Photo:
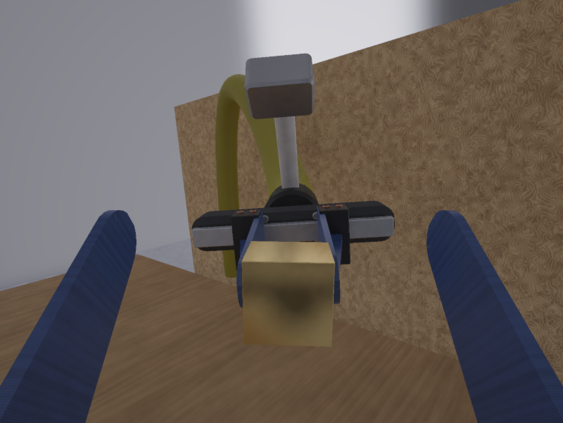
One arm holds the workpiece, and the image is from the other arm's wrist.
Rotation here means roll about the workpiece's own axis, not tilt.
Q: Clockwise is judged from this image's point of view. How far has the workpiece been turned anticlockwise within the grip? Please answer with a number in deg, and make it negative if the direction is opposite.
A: -4

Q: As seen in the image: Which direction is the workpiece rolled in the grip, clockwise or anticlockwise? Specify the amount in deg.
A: clockwise, 4°

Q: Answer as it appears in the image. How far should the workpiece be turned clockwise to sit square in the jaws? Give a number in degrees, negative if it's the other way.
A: -4
